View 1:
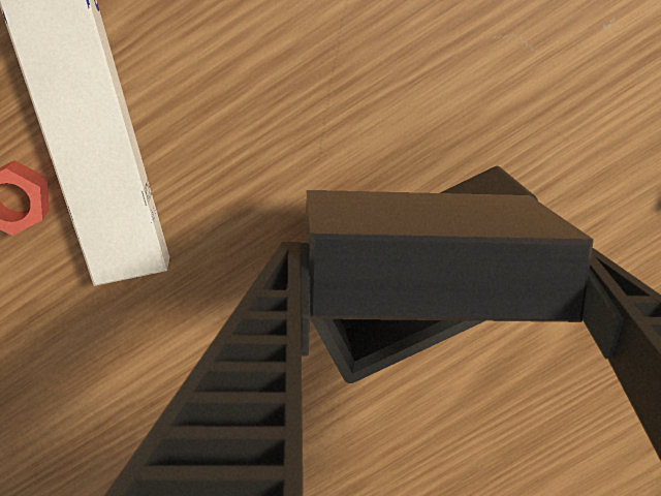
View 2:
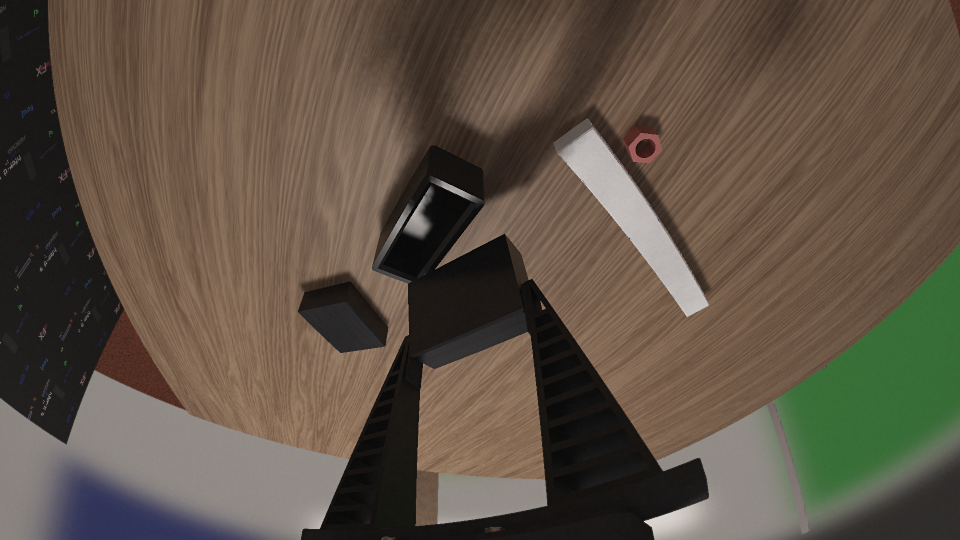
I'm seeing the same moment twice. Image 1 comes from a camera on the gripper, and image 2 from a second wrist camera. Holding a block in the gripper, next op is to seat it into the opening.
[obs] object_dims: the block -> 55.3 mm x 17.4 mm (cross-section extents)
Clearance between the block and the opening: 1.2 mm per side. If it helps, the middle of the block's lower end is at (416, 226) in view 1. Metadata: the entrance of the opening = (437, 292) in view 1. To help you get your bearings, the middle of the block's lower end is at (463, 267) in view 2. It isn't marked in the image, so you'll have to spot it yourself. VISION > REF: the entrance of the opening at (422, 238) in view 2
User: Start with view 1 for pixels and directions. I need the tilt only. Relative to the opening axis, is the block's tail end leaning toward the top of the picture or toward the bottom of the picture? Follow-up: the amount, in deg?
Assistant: Up, 6°
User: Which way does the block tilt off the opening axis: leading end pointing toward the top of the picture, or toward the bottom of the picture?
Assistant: Down
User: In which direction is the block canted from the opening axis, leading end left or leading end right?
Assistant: Right
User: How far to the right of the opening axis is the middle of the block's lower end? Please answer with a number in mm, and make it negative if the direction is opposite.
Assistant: -8.3
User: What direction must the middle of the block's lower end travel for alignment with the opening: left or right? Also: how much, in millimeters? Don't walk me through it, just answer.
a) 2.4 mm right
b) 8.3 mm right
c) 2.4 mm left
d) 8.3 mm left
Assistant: b
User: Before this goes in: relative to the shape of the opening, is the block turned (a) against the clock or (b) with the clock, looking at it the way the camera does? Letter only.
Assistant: b
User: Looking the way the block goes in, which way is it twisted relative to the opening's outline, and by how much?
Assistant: Clockwise, 27°
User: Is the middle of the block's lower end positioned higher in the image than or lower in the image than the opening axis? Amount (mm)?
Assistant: Higher, 21.9 mm
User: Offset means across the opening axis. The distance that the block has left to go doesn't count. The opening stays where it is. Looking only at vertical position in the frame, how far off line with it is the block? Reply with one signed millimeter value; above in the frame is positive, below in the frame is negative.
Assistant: +21.9 mm
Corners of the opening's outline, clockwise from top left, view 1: (325, 309), (523, 215), (546, 275), (355, 365)
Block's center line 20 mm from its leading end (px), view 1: (430, 248)
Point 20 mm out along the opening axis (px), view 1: (458, 327)
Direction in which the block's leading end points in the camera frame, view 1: [-0.06, -0.28, 0.96]
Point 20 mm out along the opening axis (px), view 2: (418, 269)
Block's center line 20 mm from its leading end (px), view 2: (467, 300)
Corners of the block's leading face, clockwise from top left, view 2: (410, 282), (503, 234), (518, 252), (428, 296)
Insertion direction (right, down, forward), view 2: [-0.02, -0.73, 0.68]
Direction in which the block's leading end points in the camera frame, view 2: [-0.14, -0.76, 0.64]
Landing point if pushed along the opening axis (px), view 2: (463, 258)
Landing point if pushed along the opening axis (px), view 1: (410, 217)
